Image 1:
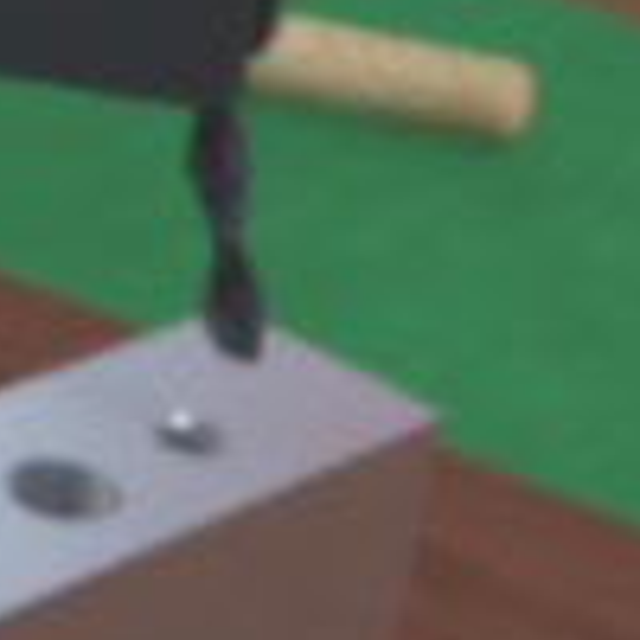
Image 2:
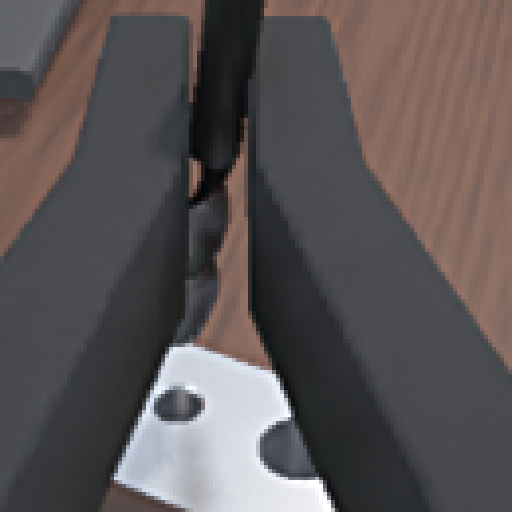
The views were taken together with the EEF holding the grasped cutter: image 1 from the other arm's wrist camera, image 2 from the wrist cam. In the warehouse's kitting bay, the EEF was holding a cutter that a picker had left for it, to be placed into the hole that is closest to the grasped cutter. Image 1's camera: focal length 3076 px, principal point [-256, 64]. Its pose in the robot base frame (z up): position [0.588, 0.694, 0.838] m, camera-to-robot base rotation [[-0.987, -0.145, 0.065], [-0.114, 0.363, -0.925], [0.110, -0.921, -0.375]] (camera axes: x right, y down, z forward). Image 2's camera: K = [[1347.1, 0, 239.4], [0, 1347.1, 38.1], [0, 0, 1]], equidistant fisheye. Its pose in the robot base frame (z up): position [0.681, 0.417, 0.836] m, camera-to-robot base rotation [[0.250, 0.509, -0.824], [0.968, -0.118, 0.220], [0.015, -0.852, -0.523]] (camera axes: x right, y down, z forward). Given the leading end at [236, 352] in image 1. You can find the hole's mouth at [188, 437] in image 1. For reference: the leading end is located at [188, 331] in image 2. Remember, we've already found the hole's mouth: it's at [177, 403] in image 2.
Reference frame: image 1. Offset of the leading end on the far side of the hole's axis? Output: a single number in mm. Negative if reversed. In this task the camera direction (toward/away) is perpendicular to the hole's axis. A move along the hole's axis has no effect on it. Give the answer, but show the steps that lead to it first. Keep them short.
Image 1: leading end at [236, 352], hole at [188, 437]
Image 2: leading end at [188, 331], hole at [177, 403]
Let g be the gap along the axis, d the offset away from image 1's camera, and s the offset to the right in image 1
s ≈ 2.8 mm
In image 1 it looks 8.3 mm out along the axis: 0.89 g + 0.46 d = 8.3
In image 2 it looks 1.6 mm across the axis (right is positive): -1.0 d - 0.09 s = 1.6
Solving: g = 10.3 mm, d = -1.9 mm
Answer: -1.9
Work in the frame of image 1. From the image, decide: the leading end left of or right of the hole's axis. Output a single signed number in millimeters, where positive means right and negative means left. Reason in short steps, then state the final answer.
Leading end at [236, 352], hole at [188, 437]
Gap along the axis ≈ 10.3 mm
Pushed straight in, it lands at [217, 452]
Its miss has a component of 30.8 px right
Scale that way ≈ 11.13 px/mm
Offset = 30.8 / 11.13 = 2.8 mm
Answer: 2.8
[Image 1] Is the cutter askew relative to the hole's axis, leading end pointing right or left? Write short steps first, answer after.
Leading end at [236, 352]
20 mm back along its center line: [216, 149]
If it were straight, that would be at [275, 148]
The difference has a component of 58.3 px left
At about 11.63 px/mm, that's 58.3 / 11.63 = 5.0 mm
Its tail end leans asin(5.0 / 20) = 14° that way, so its leading end points right
Answer: Right
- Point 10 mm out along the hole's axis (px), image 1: [207, 340]
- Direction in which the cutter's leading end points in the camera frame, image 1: [0.15, 0.92, 0.37]
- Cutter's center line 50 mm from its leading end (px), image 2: [225, 64]
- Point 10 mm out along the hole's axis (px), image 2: [176, 350]
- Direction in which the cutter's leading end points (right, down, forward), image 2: [-0.10, 0.70, 0.71]
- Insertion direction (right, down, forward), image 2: [-0.01, 0.85, 0.52]
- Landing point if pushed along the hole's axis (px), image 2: [189, 387]
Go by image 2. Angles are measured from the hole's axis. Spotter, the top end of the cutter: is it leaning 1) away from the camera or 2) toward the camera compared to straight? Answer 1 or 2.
2
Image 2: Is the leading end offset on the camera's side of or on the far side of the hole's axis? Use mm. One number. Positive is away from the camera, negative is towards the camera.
2.9
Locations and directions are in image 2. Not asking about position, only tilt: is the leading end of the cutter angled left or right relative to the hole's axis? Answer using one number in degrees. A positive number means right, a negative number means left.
-4
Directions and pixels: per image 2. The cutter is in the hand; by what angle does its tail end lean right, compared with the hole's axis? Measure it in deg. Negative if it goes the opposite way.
4
